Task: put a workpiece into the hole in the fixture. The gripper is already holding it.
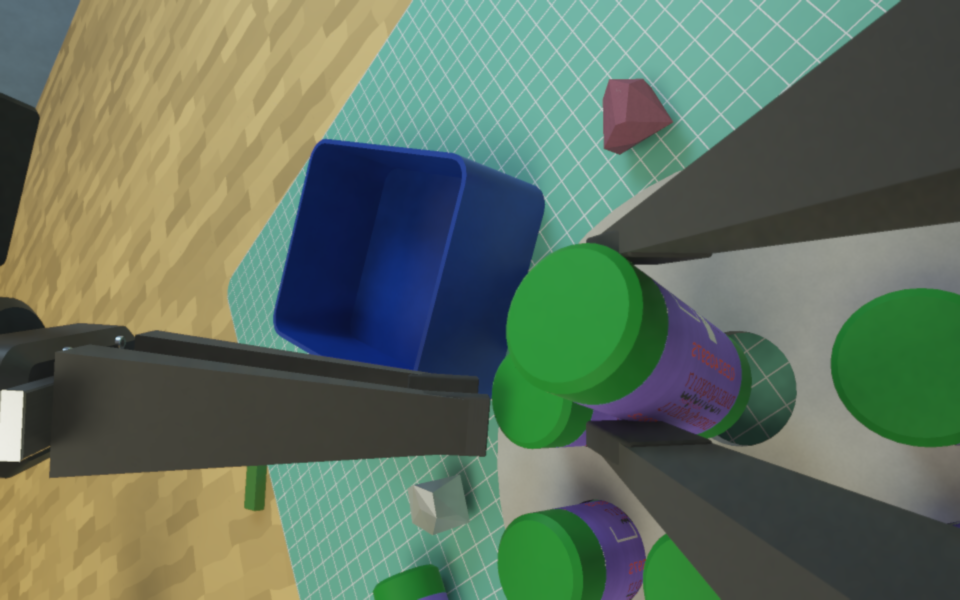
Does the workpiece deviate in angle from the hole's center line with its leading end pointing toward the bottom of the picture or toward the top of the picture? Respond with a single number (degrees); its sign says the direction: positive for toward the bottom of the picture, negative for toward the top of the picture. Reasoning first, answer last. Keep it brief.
Leading end at (694,383)
50 mm back along its center line: (612,339)
If it were straight, that would be at (598,377)
The difference has a component of 38.2 px toward the top of the picture
At about 4.27 px/mm, that's 38.2 / 4.27 = 8.9 mm
Its tail end leans asin(8.9 / 50) = 10° that way, so its leading end points toward the bottom of the picture
So: 10
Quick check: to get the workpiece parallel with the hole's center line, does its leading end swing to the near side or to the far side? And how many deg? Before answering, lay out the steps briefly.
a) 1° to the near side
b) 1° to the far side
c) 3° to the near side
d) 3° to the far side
Leading end at (694,383)
50 mm back along its center line: (612,339)
If it were straight, that would be at (598,377)
The difference has a component of 10.6 px to the near side
At about 3.65 px/mm, that's 10.6 / 3.65 = 2.9 mm
Its tail end leans asin(2.9 / 50) = 3° that way, so its leading end points to the far side
So: c
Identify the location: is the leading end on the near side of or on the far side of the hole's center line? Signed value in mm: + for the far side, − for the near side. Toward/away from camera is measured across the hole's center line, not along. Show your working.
Leading end at (694,383), hole at (735,387)
Gap along the axis ≈ 17.7 mm
Pushed straight in, it lands at (720,385)
Its miss has a component of 15.6 px to the far side
Scale that way ≈ 3.22 px/mm
Offset = 15.6 / 3.22 = 4.8 mm
So: 4.8
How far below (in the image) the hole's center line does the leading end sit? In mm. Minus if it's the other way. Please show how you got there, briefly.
Leading end at (694,383), hole at (735,387)
Gap along the axis ≈ 17.7 mm
Pushed straight in, it lands at (720,385)
Its miss has a component of 1.2 px toward the top of the picture
Scale that way ≈ 3.27 px/mm
Offset = 1.2 / 3.27 = 0.4 mm
So: -0.4
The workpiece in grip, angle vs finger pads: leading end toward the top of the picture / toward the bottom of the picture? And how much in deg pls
down, 17°
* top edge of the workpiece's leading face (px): (699,335)
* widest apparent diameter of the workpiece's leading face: 101 px
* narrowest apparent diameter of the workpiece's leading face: 97 px
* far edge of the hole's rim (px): (681,384)
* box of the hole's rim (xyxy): [681, 330, 796, 446]
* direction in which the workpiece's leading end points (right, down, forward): [0.63, 0.30, 0.72]
